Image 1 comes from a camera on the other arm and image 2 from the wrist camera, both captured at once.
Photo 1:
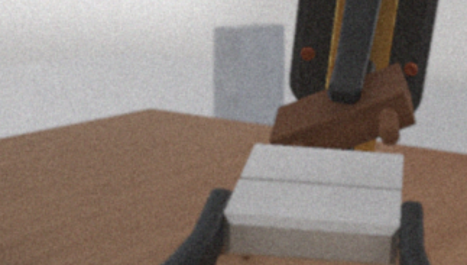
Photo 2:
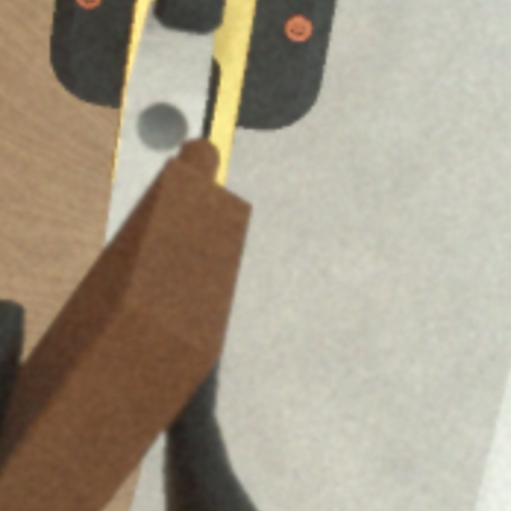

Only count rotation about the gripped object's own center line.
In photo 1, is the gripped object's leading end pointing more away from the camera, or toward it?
toward
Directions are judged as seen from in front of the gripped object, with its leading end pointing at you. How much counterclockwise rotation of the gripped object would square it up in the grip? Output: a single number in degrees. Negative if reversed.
-28.8
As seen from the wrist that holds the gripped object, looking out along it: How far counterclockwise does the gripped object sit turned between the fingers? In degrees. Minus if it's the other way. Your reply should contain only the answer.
-28.8
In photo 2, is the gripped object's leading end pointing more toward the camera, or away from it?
away
